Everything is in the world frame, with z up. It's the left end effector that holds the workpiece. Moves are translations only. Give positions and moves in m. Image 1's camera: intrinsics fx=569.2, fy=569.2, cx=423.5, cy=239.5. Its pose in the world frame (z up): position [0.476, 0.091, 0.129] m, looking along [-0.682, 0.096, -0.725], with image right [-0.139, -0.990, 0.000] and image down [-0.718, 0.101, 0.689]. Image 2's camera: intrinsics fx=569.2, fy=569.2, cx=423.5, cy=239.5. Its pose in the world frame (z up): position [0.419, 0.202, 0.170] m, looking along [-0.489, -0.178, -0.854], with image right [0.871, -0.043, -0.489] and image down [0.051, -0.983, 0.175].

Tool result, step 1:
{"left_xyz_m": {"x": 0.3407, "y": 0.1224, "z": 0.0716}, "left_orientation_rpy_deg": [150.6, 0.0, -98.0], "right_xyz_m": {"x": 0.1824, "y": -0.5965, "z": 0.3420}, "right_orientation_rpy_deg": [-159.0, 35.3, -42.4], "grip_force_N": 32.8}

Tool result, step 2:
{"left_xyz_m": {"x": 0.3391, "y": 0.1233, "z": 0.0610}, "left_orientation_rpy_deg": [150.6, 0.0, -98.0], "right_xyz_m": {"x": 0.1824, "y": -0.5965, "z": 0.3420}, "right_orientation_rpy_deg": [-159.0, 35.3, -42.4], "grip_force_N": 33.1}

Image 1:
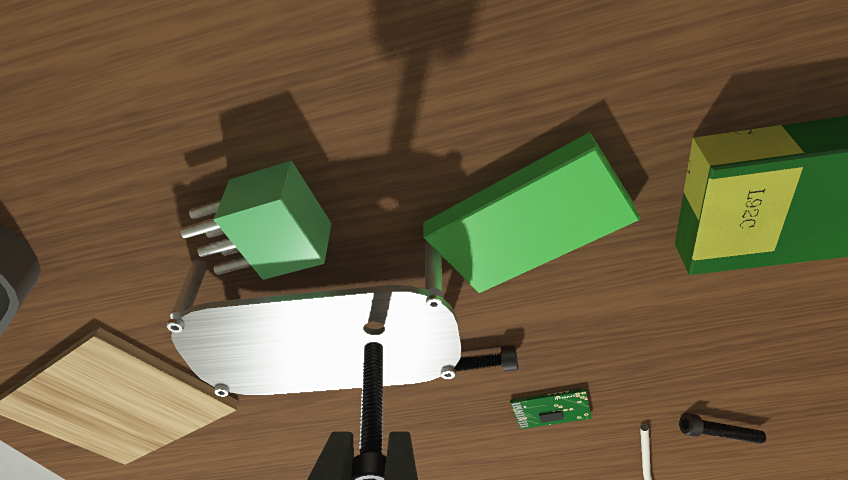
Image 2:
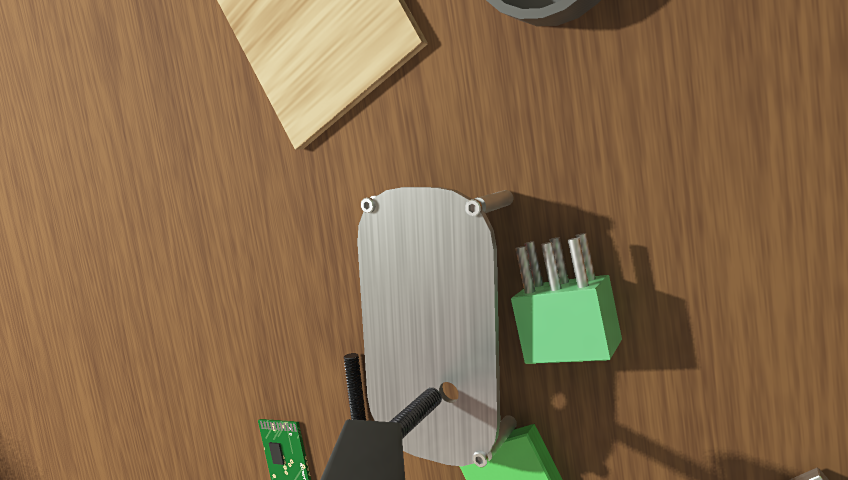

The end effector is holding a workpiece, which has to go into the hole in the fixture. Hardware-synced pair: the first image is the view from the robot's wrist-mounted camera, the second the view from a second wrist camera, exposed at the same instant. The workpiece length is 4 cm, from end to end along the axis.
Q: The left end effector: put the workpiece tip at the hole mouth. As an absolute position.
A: {"x": 0.3417, "y": 0.1229, "z": 0.0563}
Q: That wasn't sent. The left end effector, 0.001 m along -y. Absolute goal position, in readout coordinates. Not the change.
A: {"x": 0.3391, "y": 0.1223, "z": 0.0610}
